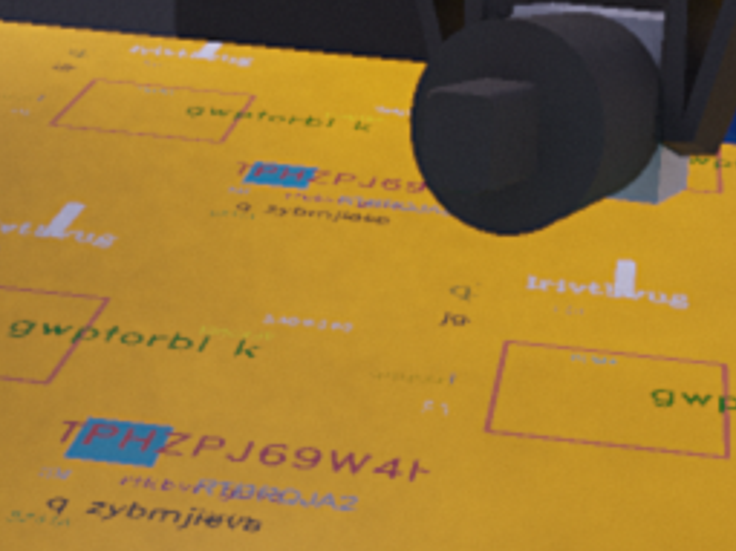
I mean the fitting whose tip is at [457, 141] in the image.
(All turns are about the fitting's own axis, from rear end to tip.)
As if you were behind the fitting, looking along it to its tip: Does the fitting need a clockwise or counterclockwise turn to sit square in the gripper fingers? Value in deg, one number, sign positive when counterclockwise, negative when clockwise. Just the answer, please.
-5.9
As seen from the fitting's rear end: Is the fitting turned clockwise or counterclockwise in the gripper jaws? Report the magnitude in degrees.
5.9° counterclockwise
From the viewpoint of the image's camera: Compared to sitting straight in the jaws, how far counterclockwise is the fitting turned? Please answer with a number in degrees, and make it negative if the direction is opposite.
-5.9
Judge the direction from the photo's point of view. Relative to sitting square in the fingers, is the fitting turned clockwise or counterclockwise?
clockwise
